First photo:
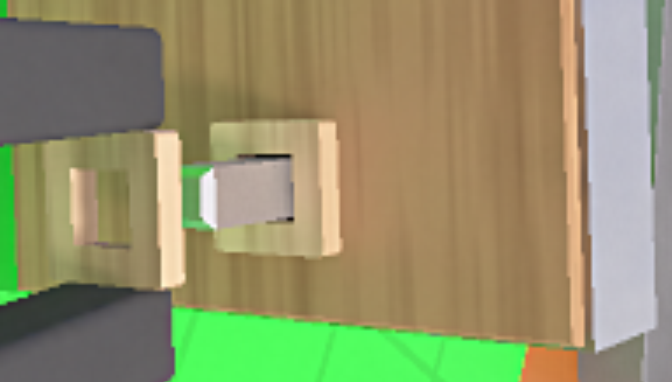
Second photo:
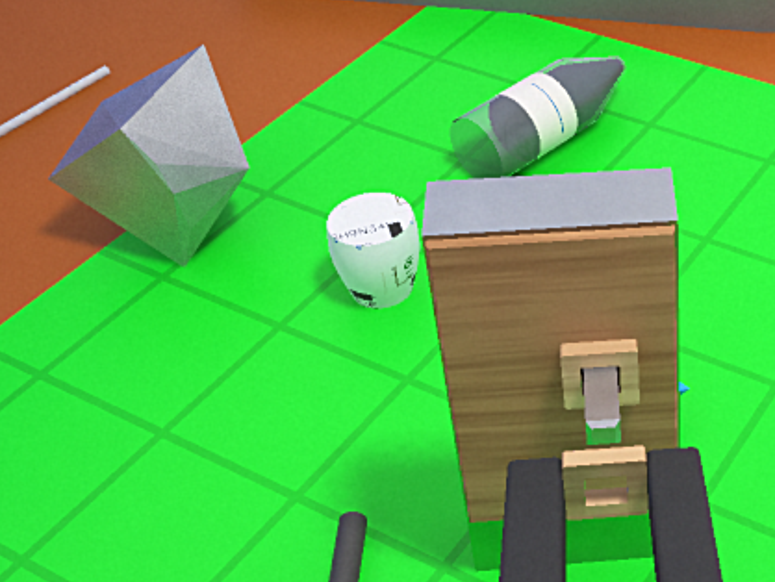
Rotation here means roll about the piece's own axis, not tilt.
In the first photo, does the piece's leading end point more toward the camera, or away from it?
away
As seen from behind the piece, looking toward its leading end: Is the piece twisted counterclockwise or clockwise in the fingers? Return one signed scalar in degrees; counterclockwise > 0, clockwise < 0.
0
